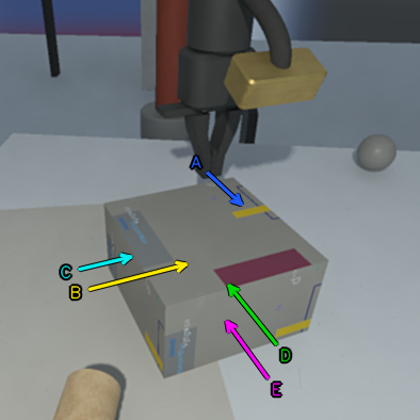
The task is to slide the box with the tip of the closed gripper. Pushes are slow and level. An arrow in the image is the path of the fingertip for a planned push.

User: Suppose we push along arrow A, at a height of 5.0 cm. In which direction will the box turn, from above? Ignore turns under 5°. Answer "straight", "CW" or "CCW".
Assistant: CW
